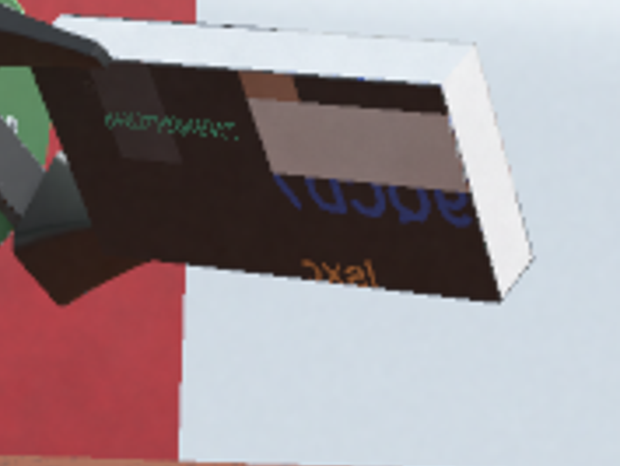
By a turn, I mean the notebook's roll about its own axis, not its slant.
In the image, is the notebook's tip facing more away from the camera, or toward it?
toward
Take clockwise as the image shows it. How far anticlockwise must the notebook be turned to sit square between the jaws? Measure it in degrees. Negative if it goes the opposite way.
+19
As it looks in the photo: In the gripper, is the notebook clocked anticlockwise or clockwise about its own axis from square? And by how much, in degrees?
clockwise, 19 deg
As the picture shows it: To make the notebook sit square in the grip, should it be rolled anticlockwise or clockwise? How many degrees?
anticlockwise, 19 deg
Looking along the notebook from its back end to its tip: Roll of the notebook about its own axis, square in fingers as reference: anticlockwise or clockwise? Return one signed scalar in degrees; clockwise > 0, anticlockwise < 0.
-19
